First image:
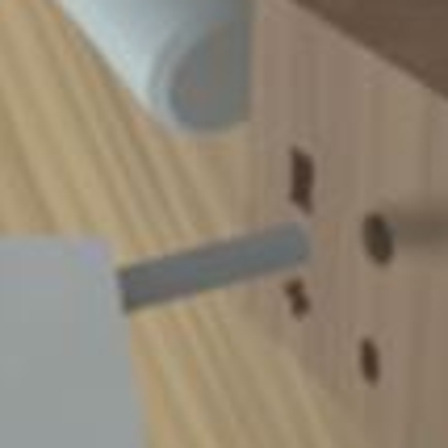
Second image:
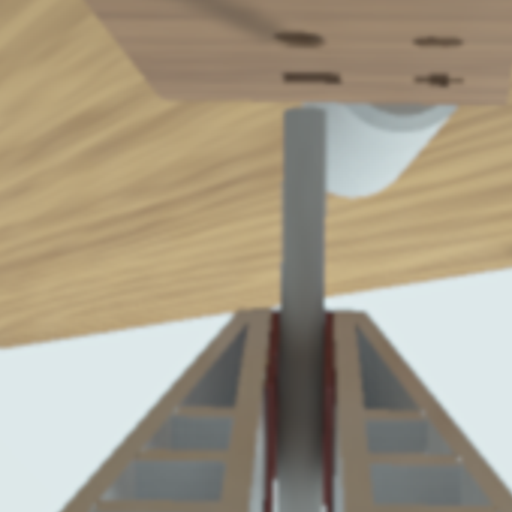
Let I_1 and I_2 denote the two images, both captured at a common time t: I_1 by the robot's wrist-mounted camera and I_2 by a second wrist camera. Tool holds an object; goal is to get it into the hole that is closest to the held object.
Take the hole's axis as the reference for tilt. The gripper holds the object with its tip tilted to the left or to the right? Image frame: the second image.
The tip is tilted to the left.

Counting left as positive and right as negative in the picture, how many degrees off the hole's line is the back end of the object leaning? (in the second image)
-1.7°

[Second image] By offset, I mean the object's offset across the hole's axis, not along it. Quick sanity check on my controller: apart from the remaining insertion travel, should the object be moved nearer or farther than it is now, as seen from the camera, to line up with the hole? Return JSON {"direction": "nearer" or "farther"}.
{"direction": "nearer"}

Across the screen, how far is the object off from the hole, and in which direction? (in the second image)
1 mm to the right

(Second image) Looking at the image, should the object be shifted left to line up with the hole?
Yes

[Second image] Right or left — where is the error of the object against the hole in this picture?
Right
